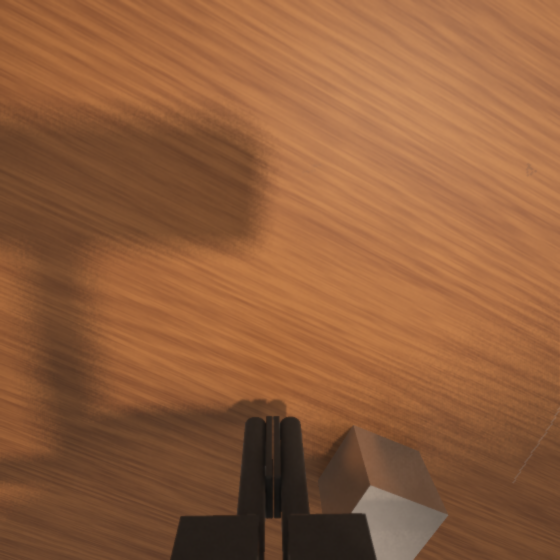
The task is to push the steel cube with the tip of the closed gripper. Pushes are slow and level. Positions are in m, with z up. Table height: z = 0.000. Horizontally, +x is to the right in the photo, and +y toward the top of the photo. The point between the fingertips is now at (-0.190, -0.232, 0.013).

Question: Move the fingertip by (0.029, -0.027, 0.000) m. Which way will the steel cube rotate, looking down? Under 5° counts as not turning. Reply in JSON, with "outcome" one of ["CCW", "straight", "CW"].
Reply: {"outcome": "CCW"}
